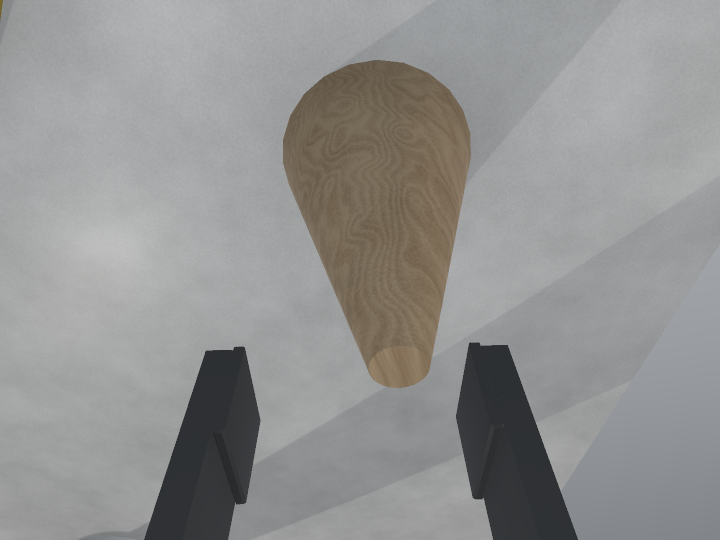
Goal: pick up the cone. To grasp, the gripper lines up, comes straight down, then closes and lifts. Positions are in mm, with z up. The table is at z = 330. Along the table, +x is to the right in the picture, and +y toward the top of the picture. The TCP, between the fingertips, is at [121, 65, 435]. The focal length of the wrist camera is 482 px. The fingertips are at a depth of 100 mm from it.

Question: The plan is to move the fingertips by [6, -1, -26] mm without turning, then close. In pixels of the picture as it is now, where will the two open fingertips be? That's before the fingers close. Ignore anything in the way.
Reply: [296, 304] and [466, 301]

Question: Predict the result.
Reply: It's held firmly, and lifts cleanly.

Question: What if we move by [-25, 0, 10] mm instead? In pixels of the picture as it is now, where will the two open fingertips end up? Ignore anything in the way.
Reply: [113, 429] and [341, 425]
